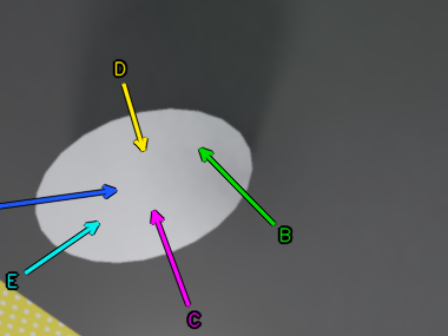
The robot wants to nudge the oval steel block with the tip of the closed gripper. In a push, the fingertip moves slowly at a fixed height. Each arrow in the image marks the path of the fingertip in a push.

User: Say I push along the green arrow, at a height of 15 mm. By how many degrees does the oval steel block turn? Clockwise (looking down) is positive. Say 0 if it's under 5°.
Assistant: -34
